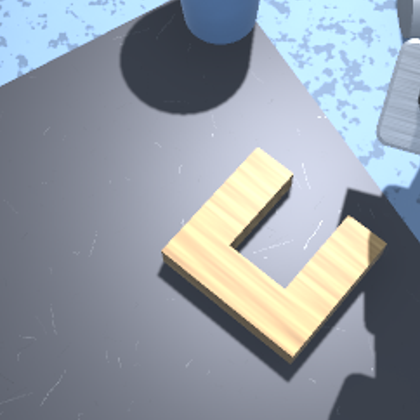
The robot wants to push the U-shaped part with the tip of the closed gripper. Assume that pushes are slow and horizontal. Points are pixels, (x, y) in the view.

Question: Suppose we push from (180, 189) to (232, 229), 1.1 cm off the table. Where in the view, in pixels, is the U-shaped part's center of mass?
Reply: (267, 259)

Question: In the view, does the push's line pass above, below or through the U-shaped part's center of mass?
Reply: Through it

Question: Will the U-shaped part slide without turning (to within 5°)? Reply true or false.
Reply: true
